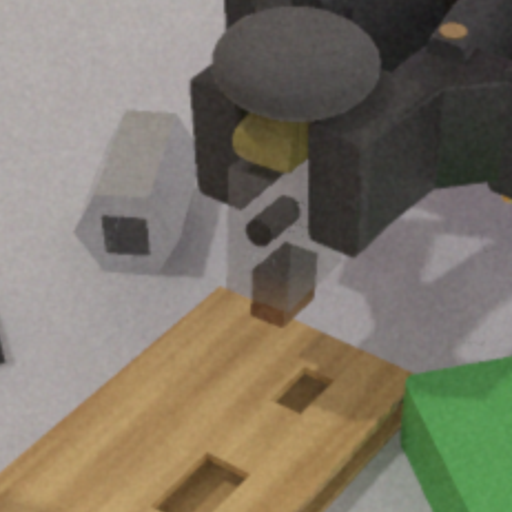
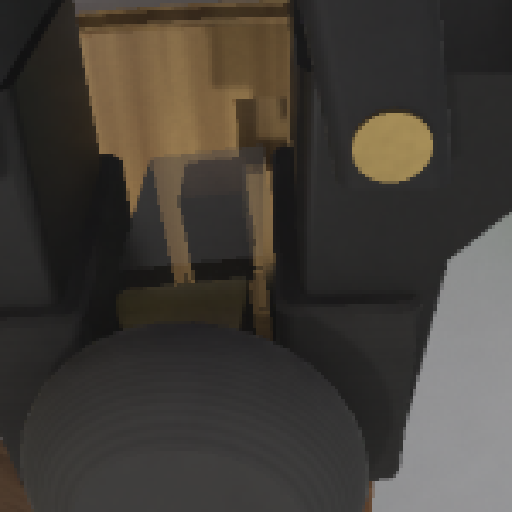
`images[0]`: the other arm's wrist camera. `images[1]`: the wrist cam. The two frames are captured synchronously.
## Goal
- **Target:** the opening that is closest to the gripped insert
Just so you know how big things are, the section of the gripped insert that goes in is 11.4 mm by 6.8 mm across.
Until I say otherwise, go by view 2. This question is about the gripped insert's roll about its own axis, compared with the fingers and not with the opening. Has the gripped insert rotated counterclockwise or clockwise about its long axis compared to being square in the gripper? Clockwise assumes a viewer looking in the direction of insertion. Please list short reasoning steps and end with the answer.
Across its tip, its midline runs from (195,203) to (248,197)
Square in the fingers, that would run from (195,201) to (248,199)
So it's rolled about 4° counterclockwise
Final answer: Counterclockwise

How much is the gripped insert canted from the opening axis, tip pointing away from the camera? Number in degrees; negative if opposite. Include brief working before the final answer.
If it were straight, the gripped insert would be seen about 32° from end-on
It's seen about 27° from end-on
Its back end leans 32 - 27 = 5° towards the camera, so its tip points away from the camera
Final answer: 5

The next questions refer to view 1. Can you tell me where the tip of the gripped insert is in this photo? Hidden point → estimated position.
(282,308)

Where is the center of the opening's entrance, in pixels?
(302,389)

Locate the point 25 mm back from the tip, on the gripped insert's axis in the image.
(289,184)

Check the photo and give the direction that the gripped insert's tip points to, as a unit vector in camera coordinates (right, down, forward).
[-0.06, 0.72, 0.70]

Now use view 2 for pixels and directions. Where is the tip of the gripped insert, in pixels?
(222,200)

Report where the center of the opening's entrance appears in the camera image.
(261,135)

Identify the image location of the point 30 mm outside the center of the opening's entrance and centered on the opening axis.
(262,264)

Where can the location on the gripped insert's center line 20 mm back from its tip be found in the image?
(212,291)

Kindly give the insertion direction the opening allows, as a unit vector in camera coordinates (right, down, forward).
[-0.05, -0.67, 0.74]

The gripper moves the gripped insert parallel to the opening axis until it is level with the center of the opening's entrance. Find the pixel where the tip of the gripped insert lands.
(227,134)

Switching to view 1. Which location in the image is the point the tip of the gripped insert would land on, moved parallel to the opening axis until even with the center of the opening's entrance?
(283,379)
